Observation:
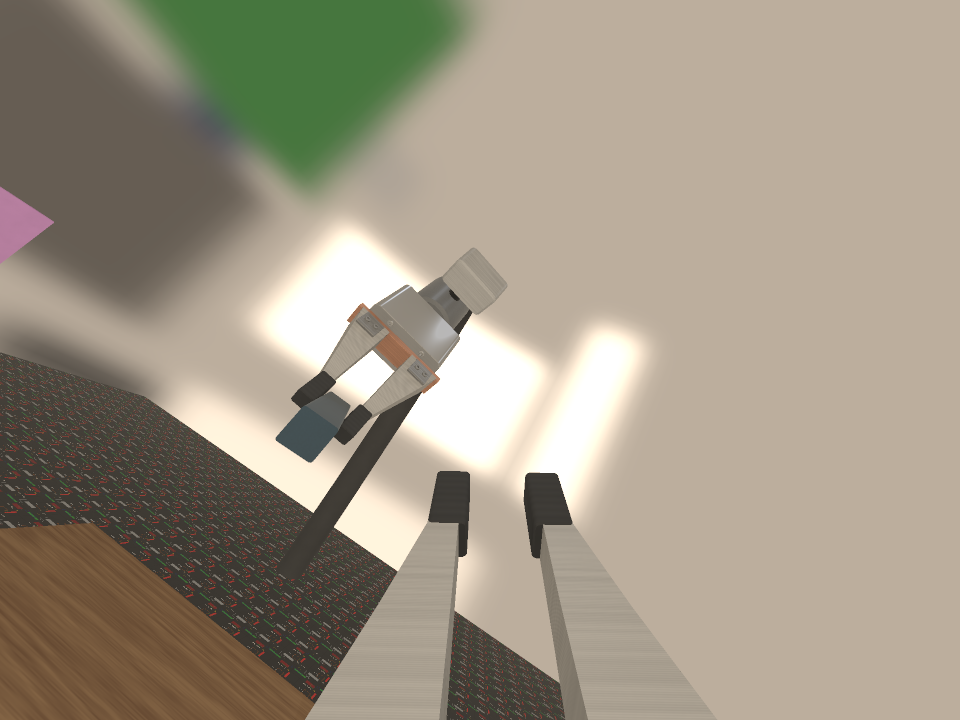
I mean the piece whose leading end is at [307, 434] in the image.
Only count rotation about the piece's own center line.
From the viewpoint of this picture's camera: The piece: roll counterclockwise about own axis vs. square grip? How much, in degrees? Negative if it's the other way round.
5.5

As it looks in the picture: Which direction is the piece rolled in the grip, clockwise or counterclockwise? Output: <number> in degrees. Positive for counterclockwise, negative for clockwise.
5.5
